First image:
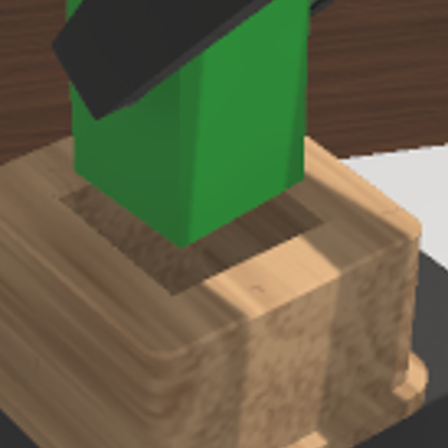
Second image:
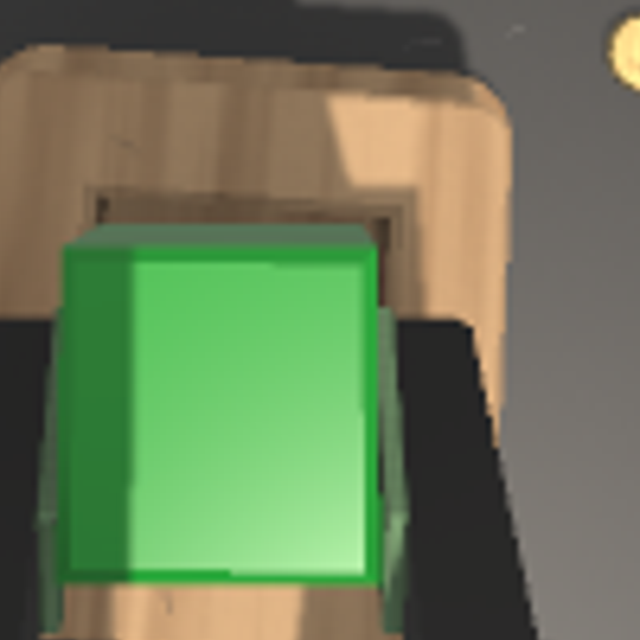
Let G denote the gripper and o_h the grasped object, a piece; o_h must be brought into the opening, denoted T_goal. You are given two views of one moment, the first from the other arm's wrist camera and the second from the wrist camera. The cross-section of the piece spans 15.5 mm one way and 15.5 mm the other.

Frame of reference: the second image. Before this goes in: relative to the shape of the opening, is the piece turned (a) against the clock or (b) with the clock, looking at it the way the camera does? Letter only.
a
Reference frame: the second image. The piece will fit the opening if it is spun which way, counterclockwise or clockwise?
clockwise
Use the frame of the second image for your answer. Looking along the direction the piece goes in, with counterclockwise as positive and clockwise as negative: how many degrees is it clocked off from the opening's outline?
4°
